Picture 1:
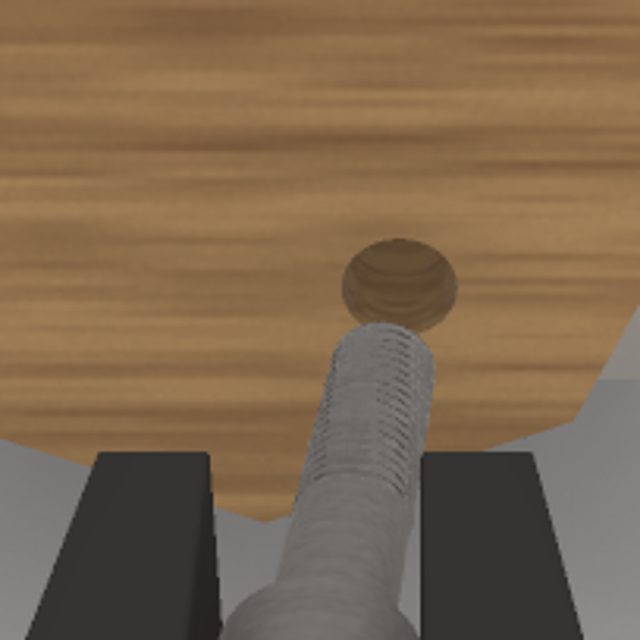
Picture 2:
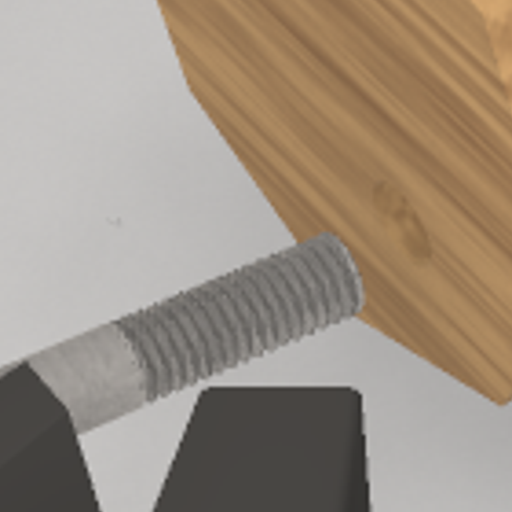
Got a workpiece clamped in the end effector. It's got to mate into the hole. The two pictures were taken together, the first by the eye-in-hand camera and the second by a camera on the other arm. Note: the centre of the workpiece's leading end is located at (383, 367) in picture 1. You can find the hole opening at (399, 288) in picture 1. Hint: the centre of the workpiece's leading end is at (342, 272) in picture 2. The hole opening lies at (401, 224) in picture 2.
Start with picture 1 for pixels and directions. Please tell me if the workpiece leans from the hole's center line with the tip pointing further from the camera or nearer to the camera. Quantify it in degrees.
6° further

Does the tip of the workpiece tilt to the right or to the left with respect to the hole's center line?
right

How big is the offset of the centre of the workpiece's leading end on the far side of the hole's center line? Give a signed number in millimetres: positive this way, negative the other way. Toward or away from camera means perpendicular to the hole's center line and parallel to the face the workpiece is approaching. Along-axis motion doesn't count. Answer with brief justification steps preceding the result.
Picture 1: tip at (383, 367), hole at (399, 288)
Picture 2: tip at (342, 272), hole at (401, 224)
Let g be the gap along the axis, d the offset away from picture 1's camera, and s the offset to the right in picture 1
s ≈ -1.1 mm
In picture 1 it looks 5.8 mm out along the axis: 0.54 g + 0.84 d + 0.01 s = 5.8
In picture 2 it looks 6.6 mm out along the axis: 0.94 g + 0.29 d - 0.2 s = 6.6
Solving: g = 5.8 mm, d = 3.2 mm
=> 3.2

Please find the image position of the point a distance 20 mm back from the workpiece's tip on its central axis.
(353, 513)

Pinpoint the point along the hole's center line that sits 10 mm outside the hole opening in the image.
(398, 363)

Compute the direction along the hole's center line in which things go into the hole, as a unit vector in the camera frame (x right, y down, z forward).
[0.00, -0.52, 0.85]

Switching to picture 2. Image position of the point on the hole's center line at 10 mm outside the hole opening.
(308, 280)

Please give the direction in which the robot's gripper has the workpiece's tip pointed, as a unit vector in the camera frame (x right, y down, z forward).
[0.81, -0.34, 0.48]

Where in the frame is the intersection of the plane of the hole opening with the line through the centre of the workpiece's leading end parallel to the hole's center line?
(396, 239)

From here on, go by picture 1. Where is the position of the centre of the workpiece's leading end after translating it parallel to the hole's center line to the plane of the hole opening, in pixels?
(384, 323)
